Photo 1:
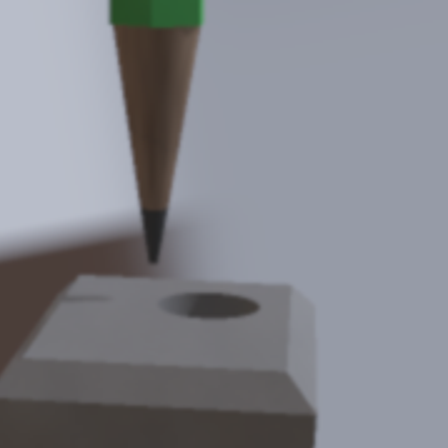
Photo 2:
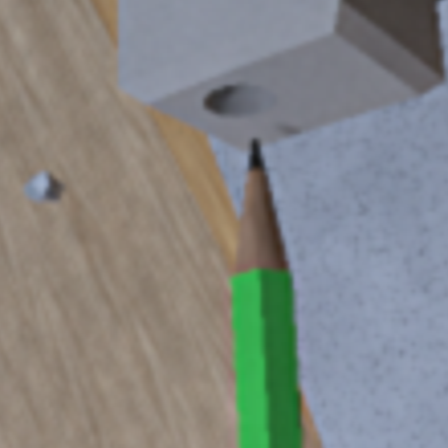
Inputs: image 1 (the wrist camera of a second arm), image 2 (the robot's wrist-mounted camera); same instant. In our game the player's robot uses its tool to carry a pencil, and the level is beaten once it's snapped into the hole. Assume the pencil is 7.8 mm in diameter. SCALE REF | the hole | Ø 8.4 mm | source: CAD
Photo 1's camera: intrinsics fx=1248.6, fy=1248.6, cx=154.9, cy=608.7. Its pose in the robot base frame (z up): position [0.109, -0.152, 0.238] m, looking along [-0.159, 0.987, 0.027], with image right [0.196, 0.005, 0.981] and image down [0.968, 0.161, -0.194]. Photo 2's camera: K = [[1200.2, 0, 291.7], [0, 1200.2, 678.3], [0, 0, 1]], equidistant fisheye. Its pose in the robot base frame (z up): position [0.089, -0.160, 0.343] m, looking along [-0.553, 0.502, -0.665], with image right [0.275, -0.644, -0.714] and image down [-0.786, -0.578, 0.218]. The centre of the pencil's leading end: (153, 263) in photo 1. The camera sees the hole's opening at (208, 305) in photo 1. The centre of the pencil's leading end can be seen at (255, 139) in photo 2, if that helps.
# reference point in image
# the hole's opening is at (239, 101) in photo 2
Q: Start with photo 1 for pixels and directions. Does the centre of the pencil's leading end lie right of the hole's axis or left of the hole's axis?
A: left
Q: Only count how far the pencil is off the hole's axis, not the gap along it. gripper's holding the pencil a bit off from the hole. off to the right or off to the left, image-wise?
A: to the left
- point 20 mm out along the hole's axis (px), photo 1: (219, 36)
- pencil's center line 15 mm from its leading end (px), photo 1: (156, 64)
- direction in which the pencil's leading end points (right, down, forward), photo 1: [-0.02, 0.88, 0.47]
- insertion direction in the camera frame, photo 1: [-0.02, 0.88, 0.47]
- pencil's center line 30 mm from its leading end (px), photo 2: (268, 383)
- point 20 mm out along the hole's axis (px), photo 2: (246, 261)
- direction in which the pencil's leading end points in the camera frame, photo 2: [-0.06, -1.00, -0.01]
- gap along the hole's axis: 2.9 mm
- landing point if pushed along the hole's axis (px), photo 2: (254, 118)
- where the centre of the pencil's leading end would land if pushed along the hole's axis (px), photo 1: (152, 298)
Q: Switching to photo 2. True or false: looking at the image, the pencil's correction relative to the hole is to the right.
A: False
